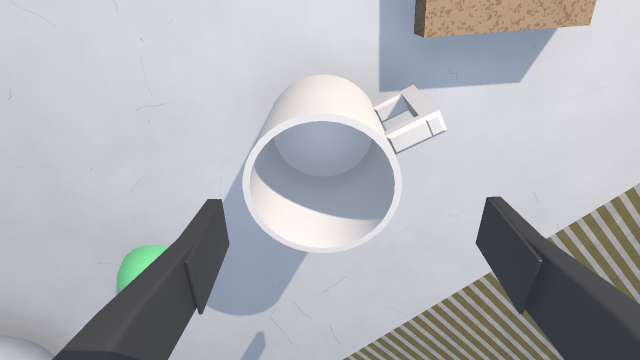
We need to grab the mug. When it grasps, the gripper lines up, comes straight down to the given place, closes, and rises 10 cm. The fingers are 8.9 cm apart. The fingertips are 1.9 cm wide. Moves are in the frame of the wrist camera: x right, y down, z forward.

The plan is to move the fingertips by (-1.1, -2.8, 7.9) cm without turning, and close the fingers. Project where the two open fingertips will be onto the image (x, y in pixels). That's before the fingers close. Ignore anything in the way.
(243, 158) and (396, 156)

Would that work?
Yes.
